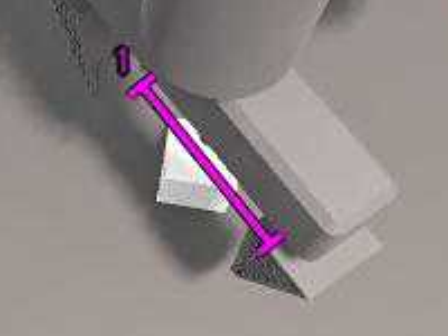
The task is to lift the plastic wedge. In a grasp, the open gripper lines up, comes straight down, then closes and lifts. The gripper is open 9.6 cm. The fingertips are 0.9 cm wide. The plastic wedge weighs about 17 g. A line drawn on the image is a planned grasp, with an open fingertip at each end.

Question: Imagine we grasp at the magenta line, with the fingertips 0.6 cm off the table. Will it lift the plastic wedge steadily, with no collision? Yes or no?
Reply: No
